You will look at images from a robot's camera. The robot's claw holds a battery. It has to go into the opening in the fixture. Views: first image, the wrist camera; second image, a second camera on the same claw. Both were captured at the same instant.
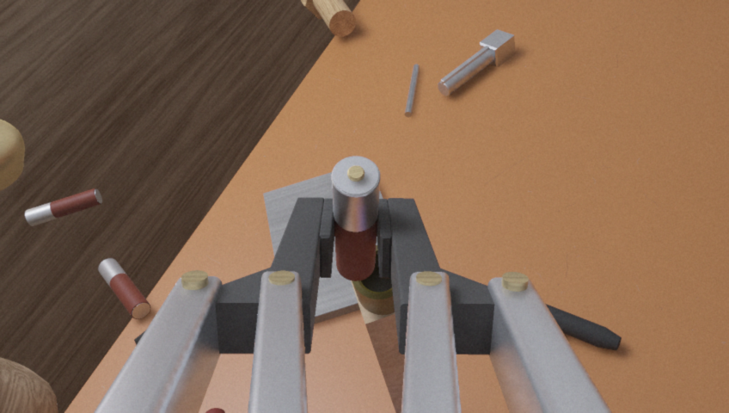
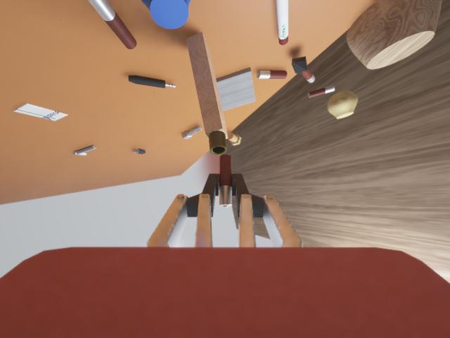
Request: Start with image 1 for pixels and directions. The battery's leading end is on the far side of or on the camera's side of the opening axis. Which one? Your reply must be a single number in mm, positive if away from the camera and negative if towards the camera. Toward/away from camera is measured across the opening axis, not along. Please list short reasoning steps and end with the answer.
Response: Image 1: leading end at [355, 263], opening at [379, 271]
Image 2: leading end at [225, 156], opening at [218, 150]
Let g be the gap along the axis, d the offset away from image 1's camera, and s the offset to the right in image 1
s ≈ -5.7 mm
In image 1 it looks 3.5 mm out along the axis: 0.33 g + 0.94 d + 0.04 s = 3.5
In image 2 it looks 6.0 mm out along the axis: 0.86 g + 0.5 d + 0.12 s = 6.0
Solving: g = 6.9 mm, d = 1.6 mm
Answer: 1.6
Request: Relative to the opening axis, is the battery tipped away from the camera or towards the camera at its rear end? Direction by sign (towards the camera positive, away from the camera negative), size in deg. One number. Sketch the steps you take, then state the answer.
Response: If it were straight, the battery would be seen about 21° from end-on
It's seen about 25° from end-on
Its rear end leans 25 - 21 = 4° away from the camera, so its leading end points towards the camera
Answer: -4
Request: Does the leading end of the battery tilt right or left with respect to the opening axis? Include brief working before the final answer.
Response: Leading end at [355, 263]
30 mm back along its center line: [355, 208]
If it were straight, that would be at [341, 219]
The difference has a component of 16.8 px right
At about 4.34 px/mm, that's 16.8 / 4.34 = 3.9 mm
Its rear end leans asin(3.9 / 30) = 7° that way, so its leading end points left
Answer: Left
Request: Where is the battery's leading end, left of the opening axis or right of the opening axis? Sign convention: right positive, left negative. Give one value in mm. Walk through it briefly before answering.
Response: Leading end at [355, 263], opening at [379, 271]
Gap along the axis ≈ 6.9 mm
Pushed straight in, it lands at [358, 272]
Its miss has a component of 20.3 px left
Scale that way ≈ 3.57 px/mm
Offset = 20.3 / 3.57 = 5.7 mm
Answer: -5.7
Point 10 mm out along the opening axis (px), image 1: [376, 259]
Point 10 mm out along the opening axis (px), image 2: [219, 160]
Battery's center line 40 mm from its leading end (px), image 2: [225, 200]
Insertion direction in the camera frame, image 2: [-0.11, -0.91, 0.39]
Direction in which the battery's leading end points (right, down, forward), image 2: [0.00, -0.95, 0.30]
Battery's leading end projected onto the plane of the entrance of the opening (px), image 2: [224, 149]
